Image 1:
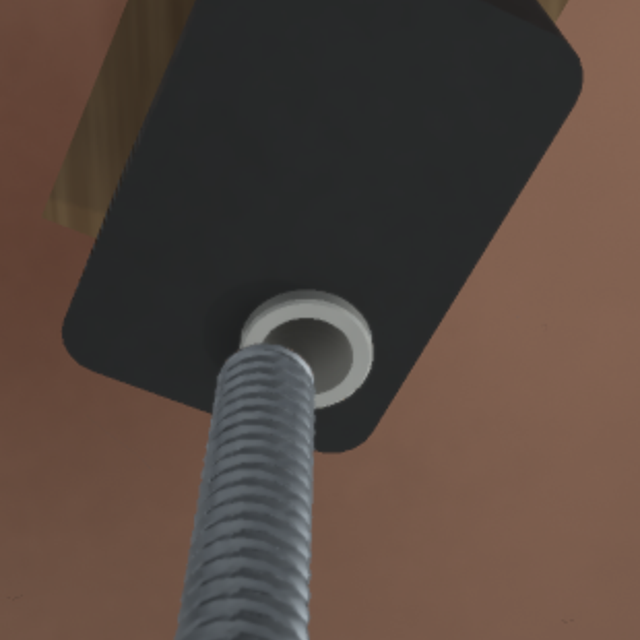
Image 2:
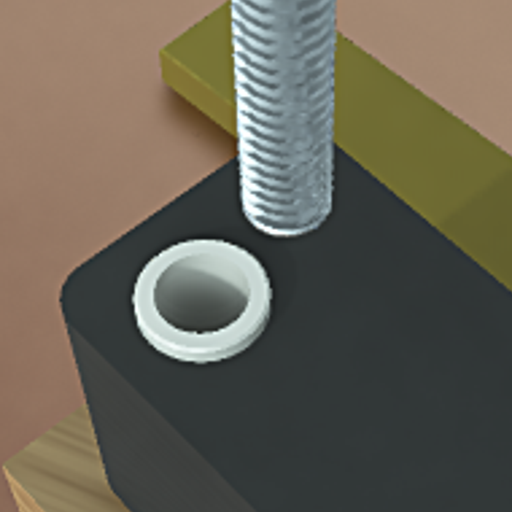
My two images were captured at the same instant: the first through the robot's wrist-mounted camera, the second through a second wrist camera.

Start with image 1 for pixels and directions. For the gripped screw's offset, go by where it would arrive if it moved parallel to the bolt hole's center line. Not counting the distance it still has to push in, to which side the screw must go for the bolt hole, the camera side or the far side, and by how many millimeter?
To the far side, 9.6 mm.
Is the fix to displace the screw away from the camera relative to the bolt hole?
Yes
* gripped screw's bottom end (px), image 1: (266, 380)
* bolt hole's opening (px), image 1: (306, 357)
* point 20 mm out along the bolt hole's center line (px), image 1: (305, 473)
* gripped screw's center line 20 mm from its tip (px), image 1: (253, 526)
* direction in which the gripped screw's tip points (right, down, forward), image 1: [0.00, -0.41, 0.91]
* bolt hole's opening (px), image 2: (201, 293)
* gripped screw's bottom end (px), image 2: (286, 203)
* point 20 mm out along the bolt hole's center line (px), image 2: (188, 186)
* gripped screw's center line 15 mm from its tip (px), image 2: (285, 108)
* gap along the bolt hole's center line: 17.3 mm
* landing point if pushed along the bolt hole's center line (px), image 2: (290, 293)
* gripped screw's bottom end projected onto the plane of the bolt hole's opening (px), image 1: (272, 289)
